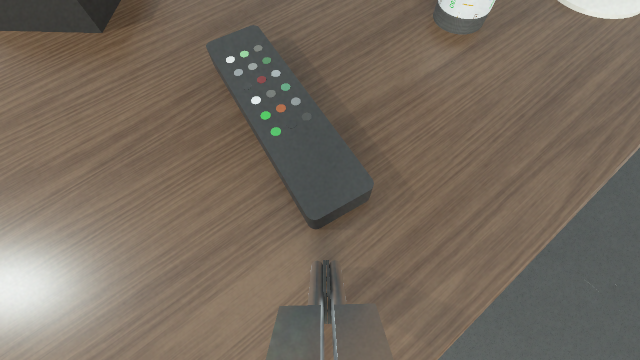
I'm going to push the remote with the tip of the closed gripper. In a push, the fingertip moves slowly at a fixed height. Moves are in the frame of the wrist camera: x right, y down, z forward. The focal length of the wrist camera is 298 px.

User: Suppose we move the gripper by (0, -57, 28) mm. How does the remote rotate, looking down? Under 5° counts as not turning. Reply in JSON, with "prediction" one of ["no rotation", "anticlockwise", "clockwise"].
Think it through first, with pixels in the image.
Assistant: The push goes from (326, 273) to (325, 174).
In the image, it goes mostly up.
The center of mass is at (280, 113).
The push's line passes right of the center of mass.
Pushing up, right of the center of mass, turns it counterclockwise.
Answer: {"prediction": "anticlockwise"}

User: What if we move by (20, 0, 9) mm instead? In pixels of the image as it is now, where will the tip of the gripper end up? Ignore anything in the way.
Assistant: (360, 268)

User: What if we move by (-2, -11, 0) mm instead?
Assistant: (322, 255)

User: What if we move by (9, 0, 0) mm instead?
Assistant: (341, 273)
